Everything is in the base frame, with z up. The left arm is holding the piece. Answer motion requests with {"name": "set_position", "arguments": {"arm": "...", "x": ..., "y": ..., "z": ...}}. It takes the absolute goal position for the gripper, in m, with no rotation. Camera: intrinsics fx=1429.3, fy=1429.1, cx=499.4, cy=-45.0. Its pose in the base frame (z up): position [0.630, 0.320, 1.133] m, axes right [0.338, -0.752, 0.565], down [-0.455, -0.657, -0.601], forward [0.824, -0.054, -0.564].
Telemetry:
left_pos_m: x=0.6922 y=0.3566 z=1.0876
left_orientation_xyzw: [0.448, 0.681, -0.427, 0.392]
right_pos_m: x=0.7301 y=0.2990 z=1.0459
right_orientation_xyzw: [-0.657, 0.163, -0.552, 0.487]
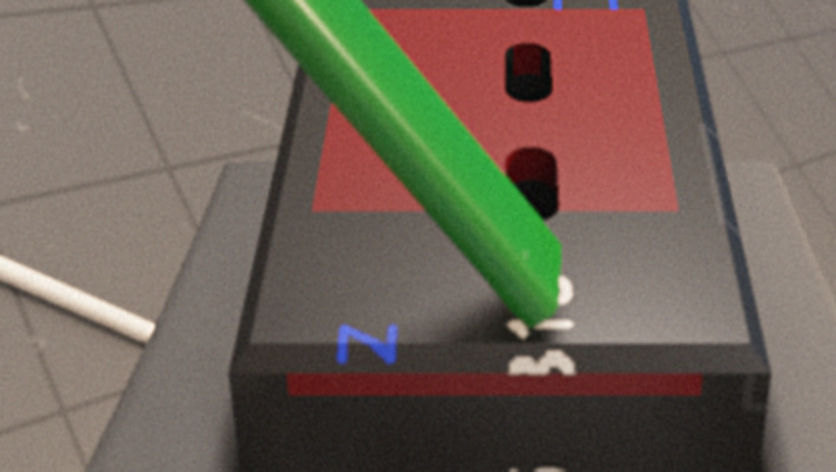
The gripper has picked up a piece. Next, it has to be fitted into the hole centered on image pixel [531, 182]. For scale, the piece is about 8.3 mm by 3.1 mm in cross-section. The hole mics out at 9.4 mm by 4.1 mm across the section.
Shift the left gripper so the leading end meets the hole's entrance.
{"name": "set_position", "arguments": {"arm": "left", "x": 0.7048, "y": 0.3593, "z": 1.0829}}
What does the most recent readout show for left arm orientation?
[0.448, 0.681, -0.427, 0.392]
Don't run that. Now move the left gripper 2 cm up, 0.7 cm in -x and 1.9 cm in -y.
{"name": "set_position", "arguments": {"arm": "left", "x": 0.6852, "y": 0.3376, "z": 1.1076}}
